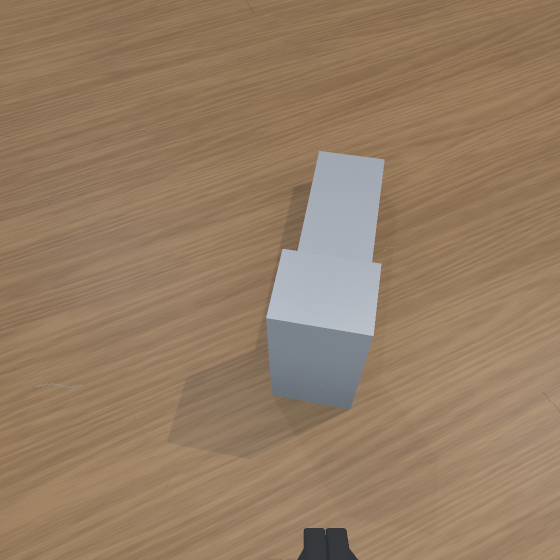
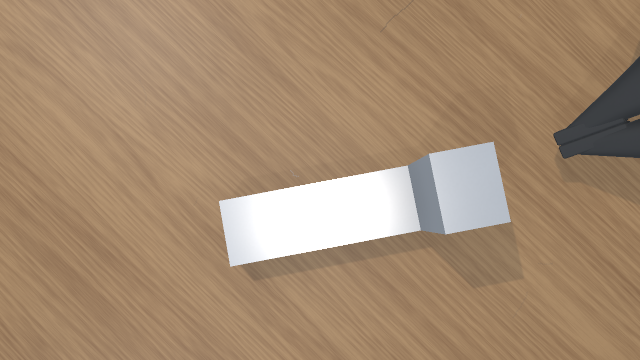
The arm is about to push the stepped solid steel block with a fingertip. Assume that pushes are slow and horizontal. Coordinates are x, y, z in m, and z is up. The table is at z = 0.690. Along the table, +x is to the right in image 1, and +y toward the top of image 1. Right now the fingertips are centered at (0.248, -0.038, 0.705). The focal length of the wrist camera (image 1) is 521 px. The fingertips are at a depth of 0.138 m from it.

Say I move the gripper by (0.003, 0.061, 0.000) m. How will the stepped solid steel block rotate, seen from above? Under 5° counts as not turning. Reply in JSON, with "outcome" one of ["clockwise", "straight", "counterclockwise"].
{"outcome": "straight"}
